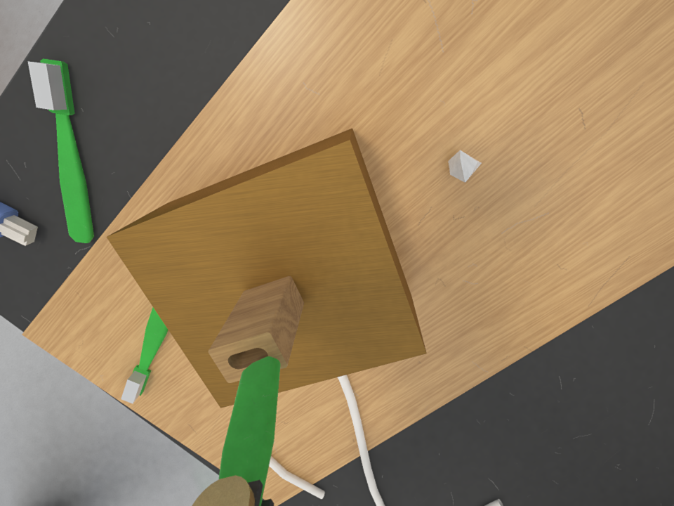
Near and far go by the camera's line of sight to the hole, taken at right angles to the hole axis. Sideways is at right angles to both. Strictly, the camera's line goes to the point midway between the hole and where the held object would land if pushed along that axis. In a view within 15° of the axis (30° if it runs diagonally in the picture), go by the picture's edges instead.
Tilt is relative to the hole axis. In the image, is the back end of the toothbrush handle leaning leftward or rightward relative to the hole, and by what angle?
Rightward, 6°

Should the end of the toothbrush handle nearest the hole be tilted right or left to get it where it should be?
right

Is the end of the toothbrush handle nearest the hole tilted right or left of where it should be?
left

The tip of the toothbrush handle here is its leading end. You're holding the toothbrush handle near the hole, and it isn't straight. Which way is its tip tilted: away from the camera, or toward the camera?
away

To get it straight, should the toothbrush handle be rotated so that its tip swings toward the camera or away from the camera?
Toward the camera

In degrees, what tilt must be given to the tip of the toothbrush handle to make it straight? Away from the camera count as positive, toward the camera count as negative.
-9°

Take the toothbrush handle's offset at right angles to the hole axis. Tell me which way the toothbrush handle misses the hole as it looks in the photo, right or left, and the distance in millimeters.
Right, 5.4 millimeters
